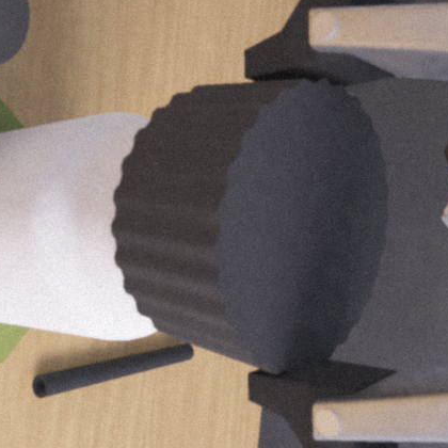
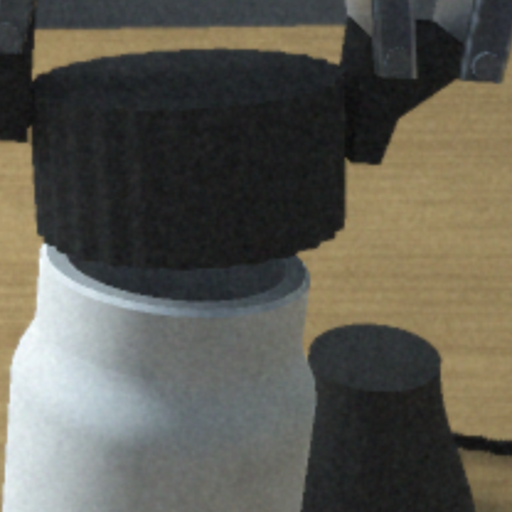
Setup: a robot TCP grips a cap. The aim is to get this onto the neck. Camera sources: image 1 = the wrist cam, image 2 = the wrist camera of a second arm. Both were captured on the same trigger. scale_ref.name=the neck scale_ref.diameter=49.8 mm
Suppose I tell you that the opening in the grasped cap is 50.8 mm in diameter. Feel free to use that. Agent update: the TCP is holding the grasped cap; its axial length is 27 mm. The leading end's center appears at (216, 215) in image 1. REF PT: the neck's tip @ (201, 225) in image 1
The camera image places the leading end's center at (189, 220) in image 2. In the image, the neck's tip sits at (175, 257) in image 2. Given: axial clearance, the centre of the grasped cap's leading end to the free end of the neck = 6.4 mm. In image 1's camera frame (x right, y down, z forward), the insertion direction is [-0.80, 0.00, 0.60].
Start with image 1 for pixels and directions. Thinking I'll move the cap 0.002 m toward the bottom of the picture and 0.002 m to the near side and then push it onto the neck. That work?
Not yet. That move goes the wrong way. Swing the cap's back end 7° toward the top of the picture and 4° to the far side, pivoting on its leading end. Shift the cap 0.002 m toward the bottom of the picture and 0.002 m to the far side. Then push it straight on.
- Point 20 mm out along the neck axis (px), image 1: (272, 224)
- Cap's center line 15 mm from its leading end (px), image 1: (269, 222)
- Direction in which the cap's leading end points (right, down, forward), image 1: [-0.76, -0.12, 0.64]
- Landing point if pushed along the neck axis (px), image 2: (186, 253)
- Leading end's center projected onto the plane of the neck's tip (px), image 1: (195, 215)
